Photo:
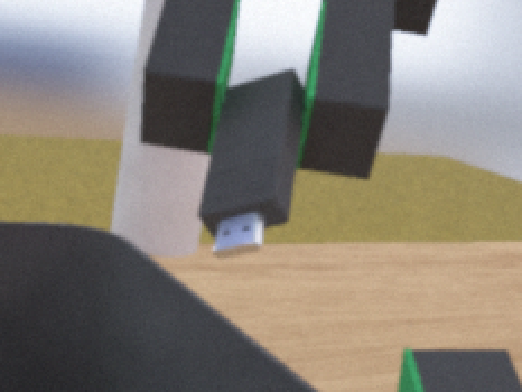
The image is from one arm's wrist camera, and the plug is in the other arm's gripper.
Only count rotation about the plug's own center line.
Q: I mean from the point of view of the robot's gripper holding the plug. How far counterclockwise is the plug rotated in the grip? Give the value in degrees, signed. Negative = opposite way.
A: -31
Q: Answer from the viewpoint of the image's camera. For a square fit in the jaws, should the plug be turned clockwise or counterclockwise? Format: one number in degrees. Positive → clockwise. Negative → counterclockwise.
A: 31
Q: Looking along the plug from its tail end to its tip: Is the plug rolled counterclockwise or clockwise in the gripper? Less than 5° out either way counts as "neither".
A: clockwise
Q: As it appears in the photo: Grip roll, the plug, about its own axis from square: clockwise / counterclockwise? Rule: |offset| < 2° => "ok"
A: counterclockwise
